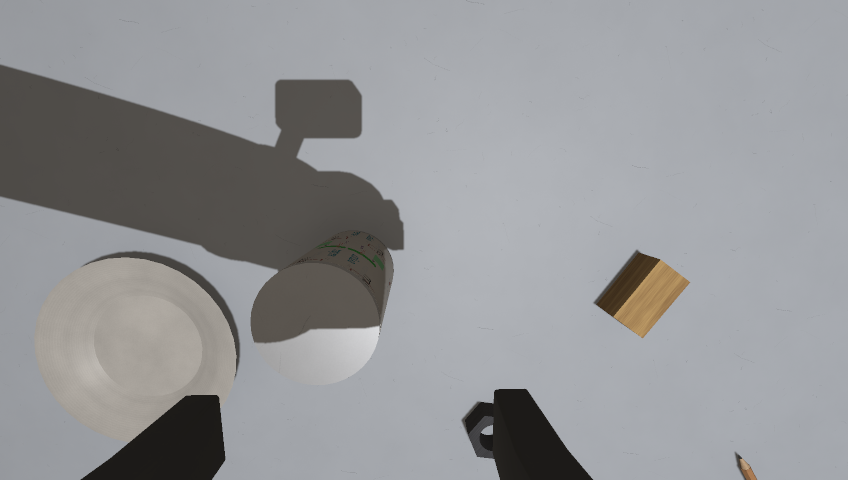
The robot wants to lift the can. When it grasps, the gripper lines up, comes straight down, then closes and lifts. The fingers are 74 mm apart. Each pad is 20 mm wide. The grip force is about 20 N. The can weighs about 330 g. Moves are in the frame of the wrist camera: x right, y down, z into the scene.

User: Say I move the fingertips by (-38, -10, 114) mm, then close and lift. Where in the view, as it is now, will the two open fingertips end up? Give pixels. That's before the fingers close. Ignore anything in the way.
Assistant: (261, 312) and (390, 309)

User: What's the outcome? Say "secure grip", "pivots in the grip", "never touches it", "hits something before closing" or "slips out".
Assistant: secure grip
